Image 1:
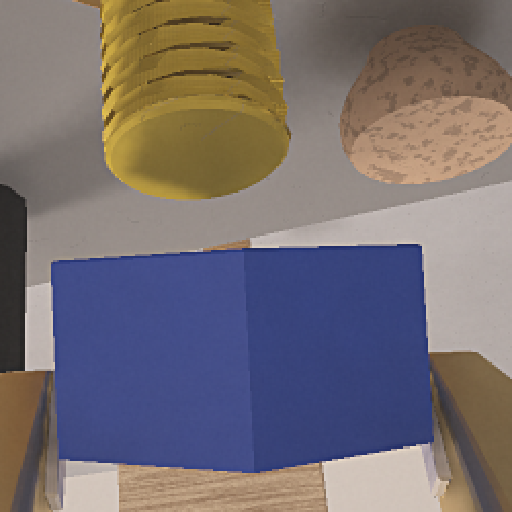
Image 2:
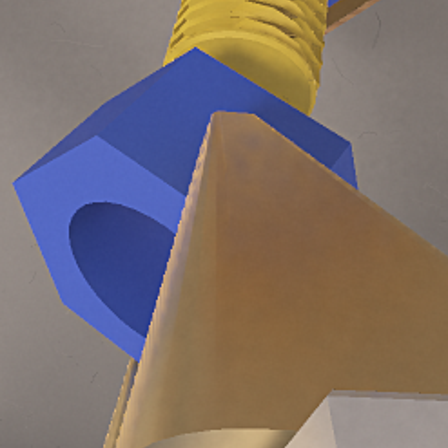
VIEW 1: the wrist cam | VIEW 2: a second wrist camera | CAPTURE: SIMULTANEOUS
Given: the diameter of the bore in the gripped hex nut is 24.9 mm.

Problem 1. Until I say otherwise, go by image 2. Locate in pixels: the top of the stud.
(236, 93)
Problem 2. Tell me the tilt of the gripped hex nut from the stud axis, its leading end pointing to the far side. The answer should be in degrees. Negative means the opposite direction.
4
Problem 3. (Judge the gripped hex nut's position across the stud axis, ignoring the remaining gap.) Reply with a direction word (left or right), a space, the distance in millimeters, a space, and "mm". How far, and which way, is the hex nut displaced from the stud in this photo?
right 2 mm
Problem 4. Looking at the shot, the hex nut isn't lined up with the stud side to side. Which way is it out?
Right
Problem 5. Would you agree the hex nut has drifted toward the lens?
No
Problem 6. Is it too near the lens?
No
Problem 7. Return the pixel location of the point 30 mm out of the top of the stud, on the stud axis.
(201, 261)
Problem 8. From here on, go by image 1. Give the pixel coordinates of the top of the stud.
(197, 157)
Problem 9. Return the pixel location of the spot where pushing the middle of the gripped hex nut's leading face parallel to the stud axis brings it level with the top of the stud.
(220, 146)
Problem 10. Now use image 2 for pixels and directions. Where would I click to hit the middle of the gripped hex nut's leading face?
(231, 185)
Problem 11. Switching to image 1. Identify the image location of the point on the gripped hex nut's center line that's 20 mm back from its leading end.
(238, 430)
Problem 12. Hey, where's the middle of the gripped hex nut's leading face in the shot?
(230, 255)
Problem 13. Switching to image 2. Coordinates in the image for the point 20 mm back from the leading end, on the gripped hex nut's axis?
(148, 280)
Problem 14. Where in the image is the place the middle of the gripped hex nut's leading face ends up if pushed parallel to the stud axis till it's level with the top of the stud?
(245, 110)
